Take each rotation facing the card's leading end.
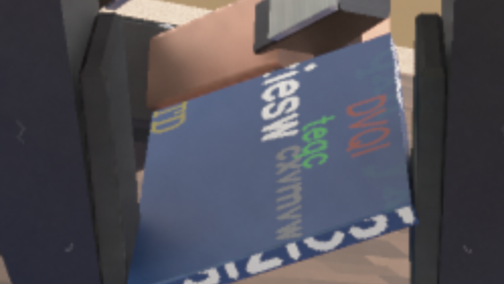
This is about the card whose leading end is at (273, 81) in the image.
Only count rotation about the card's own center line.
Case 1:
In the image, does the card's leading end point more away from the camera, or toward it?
away

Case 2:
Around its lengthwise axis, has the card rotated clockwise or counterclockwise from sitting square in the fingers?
clockwise

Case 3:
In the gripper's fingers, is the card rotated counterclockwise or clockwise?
clockwise
